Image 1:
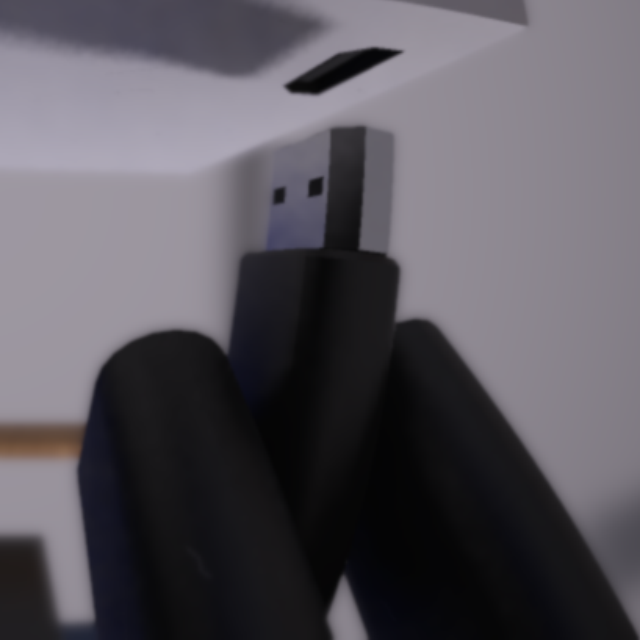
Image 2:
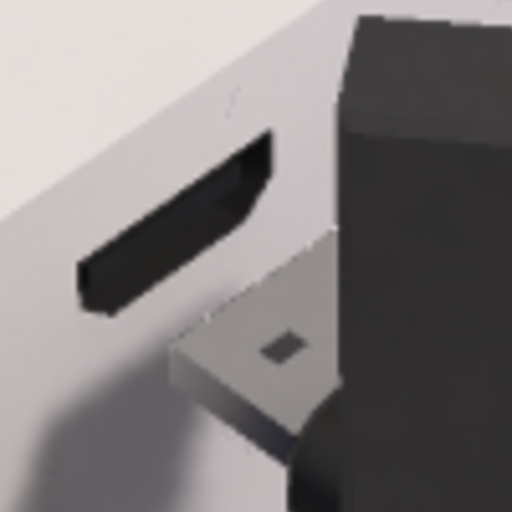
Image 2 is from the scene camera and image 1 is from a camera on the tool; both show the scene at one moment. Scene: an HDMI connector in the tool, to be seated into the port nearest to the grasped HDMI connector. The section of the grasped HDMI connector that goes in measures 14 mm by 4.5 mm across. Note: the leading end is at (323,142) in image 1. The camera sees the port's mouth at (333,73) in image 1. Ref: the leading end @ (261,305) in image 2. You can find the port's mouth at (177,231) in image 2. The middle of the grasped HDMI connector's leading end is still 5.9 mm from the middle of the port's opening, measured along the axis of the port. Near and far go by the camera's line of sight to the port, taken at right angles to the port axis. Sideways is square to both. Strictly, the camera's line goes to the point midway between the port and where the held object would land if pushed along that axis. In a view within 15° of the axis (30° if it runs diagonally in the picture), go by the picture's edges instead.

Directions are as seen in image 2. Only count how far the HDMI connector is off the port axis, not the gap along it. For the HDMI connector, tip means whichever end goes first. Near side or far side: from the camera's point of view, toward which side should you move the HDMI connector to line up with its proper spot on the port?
Near side

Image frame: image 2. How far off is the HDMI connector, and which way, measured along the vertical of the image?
1 mm toward the bottom

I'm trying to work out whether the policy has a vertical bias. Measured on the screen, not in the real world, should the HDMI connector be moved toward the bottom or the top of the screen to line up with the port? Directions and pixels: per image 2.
Top
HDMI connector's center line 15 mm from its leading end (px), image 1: (306,333)
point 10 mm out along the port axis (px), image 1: (341,195)
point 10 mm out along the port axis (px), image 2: (321,315)
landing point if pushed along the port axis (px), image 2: (177,256)
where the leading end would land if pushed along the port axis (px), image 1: (318,71)
